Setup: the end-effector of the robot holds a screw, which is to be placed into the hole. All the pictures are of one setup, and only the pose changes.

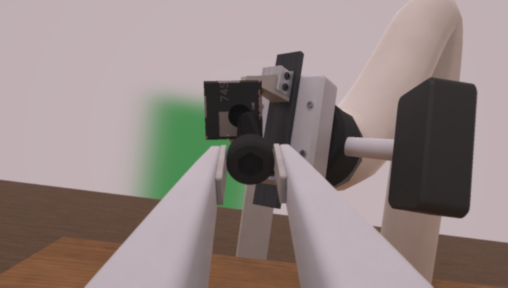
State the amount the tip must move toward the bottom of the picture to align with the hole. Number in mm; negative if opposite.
-3.3

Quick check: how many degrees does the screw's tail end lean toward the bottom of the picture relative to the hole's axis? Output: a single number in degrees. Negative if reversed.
18

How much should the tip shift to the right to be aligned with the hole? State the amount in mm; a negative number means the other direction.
-4.9

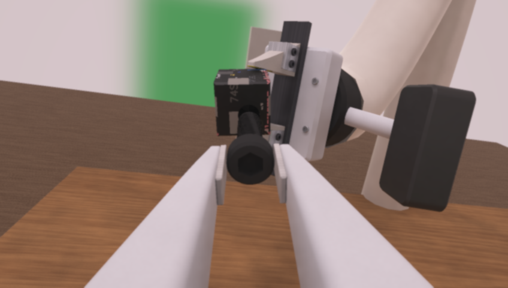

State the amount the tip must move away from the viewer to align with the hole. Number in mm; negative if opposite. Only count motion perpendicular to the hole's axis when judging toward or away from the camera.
0.0

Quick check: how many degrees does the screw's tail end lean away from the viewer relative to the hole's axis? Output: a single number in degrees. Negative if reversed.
0

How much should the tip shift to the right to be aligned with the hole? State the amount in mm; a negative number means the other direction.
0.0

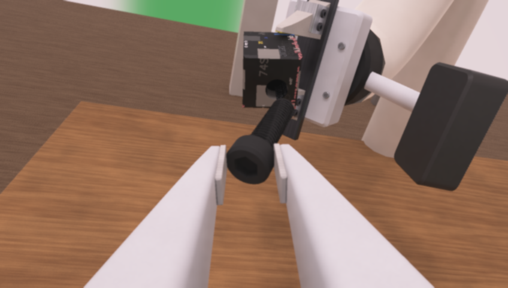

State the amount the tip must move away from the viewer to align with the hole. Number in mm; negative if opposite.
-1.6

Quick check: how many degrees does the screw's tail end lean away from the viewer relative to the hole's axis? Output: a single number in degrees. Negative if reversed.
-5

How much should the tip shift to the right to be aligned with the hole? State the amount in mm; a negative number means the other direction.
-1.9

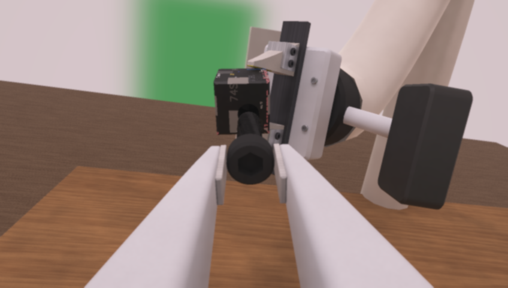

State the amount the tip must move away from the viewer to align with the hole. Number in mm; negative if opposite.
0.1

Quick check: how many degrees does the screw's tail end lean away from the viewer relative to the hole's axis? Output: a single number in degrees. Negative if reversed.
0

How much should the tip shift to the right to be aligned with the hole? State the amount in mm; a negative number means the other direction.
-0.1

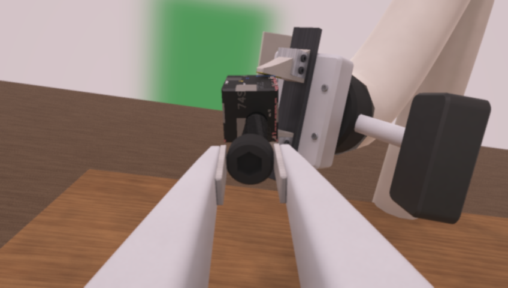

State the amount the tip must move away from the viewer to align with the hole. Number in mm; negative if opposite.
1.5

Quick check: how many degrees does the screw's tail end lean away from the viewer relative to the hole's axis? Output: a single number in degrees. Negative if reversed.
-1
